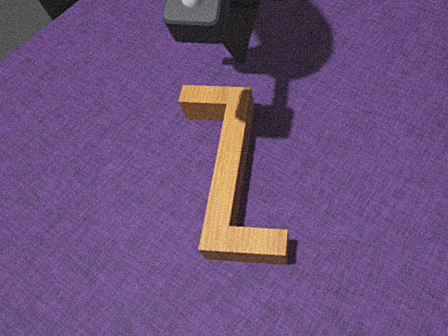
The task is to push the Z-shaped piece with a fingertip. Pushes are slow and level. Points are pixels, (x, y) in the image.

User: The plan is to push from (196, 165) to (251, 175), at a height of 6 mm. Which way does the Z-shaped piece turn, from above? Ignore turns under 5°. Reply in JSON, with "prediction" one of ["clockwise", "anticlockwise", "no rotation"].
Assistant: {"prediction": "no rotation"}
